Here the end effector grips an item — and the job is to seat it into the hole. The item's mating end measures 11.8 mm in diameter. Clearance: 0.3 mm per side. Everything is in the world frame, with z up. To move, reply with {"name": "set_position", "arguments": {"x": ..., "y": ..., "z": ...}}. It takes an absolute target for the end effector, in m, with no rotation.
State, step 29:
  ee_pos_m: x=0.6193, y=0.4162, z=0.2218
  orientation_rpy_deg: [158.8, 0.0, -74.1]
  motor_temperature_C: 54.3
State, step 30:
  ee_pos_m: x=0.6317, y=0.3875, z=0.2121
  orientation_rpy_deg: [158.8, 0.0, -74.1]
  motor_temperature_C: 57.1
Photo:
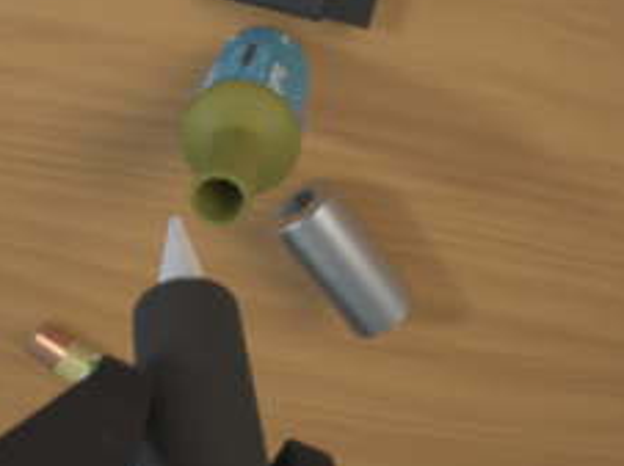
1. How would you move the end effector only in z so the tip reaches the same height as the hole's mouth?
{"name": "set_position", "arguments": {"x": 0.6317, "y": 0.3875, "z": 0.1938}}
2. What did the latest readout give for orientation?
[158.8, 0.0, -74.1]
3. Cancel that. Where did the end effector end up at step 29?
x=0.6193, y=0.4162, z=0.2218
